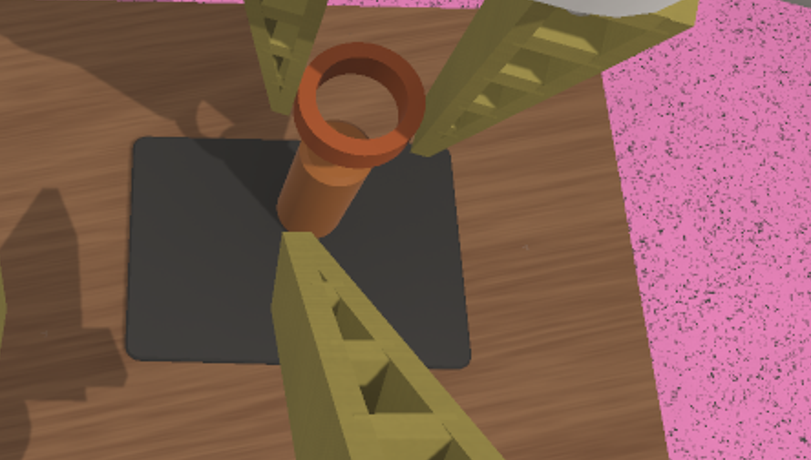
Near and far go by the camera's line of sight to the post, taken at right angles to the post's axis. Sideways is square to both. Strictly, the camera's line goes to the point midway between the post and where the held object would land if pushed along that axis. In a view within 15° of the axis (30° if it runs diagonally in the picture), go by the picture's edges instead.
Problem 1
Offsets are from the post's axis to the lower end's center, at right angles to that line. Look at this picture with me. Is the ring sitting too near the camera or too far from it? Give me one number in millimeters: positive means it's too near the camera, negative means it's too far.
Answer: -3.5 mm
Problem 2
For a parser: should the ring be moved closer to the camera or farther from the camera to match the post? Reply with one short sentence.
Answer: It should be moved closer to the camera.
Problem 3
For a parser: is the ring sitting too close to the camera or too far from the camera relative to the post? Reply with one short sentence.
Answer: It is too far from the camera.
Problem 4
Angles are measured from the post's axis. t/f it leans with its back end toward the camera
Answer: true
